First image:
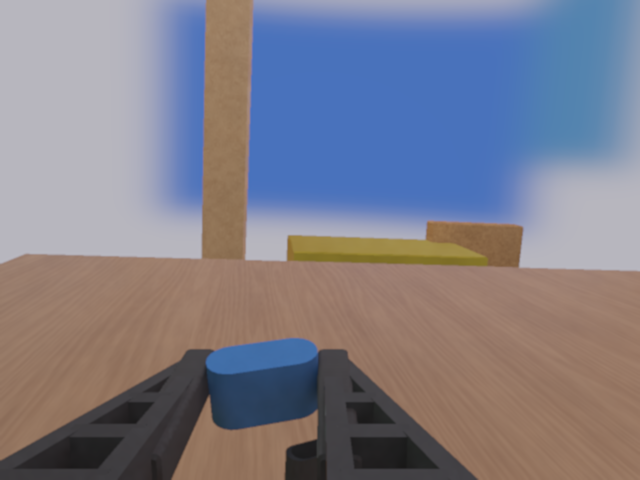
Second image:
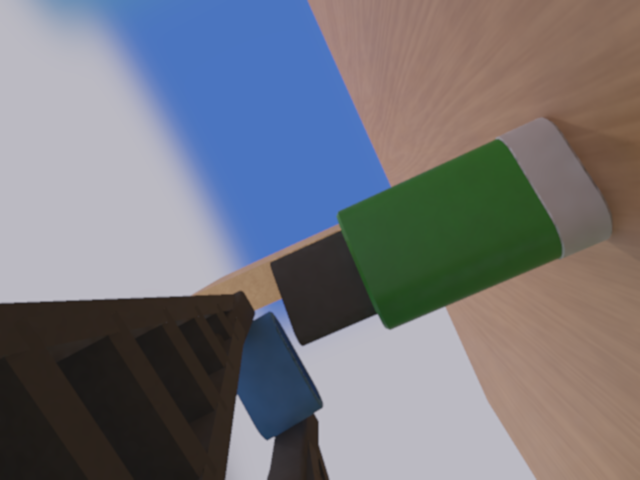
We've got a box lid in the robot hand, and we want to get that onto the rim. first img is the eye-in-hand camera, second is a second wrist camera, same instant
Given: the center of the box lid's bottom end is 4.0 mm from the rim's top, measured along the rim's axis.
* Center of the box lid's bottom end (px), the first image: (266, 409)
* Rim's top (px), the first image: (326, 444)
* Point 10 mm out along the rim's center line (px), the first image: (329, 394)
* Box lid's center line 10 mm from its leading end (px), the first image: (263, 364)
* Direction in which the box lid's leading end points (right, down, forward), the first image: [0.02, 0.95, 0.31]
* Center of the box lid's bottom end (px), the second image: (297, 357)
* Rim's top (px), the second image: (286, 303)
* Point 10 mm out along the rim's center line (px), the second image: (236, 325)
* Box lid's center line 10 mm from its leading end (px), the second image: (251, 384)
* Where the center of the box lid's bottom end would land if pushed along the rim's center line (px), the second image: (316, 349)
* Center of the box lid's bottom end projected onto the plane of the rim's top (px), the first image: (265, 428)
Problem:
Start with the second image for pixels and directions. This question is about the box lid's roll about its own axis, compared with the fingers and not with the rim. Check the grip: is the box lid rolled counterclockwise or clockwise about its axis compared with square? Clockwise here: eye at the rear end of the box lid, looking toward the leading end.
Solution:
Counterclockwise
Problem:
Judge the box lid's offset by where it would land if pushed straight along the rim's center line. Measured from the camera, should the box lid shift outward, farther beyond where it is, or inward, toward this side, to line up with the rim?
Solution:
Inward
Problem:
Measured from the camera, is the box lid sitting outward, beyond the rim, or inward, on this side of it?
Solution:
Outward
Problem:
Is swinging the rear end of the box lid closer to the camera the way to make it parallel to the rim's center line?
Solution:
No
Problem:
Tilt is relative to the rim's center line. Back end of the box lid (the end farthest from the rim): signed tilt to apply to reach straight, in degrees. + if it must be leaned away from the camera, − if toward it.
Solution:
7.6°
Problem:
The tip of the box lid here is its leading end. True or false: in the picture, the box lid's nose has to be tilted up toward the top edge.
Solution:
False
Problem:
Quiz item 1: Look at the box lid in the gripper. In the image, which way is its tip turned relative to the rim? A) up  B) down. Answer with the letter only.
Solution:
A
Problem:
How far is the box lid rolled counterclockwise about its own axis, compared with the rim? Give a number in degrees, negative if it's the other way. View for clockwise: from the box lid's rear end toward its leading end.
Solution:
-16.2
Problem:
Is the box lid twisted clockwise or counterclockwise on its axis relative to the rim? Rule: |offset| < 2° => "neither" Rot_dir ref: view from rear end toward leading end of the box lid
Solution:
Clockwise
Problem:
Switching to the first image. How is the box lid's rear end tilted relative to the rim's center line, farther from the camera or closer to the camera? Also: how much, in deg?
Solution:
9.2° closer
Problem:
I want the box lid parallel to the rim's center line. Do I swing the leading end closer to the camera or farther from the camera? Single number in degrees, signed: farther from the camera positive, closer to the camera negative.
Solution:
-9.2
